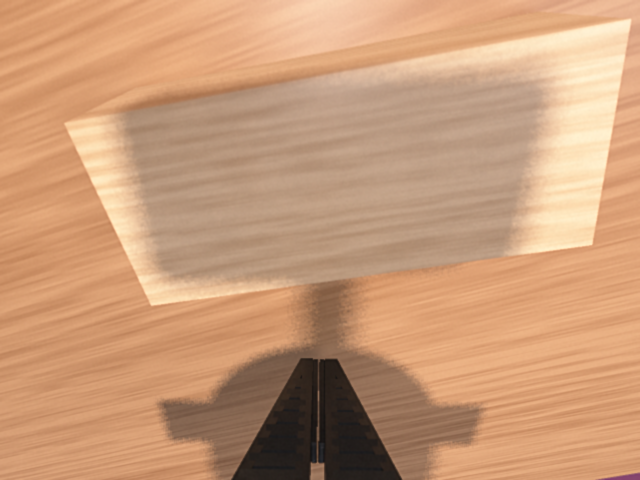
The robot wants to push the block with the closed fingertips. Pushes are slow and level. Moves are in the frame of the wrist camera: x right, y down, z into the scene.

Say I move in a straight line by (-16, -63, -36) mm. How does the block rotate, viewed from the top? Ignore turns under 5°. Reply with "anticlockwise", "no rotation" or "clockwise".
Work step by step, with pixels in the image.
The push goes from (318, 367) to (254, 155).
In the image, it goes mostly up.
The center of mass is at (343, 159). Projected to the push's height, it's at (342, 146).
The push's line passes left of the center of mass.
Pushing up, left of the center of mass, turns it clockwise.
Answer: clockwise

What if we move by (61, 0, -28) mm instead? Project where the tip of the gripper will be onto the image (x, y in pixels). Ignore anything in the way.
(549, 399)
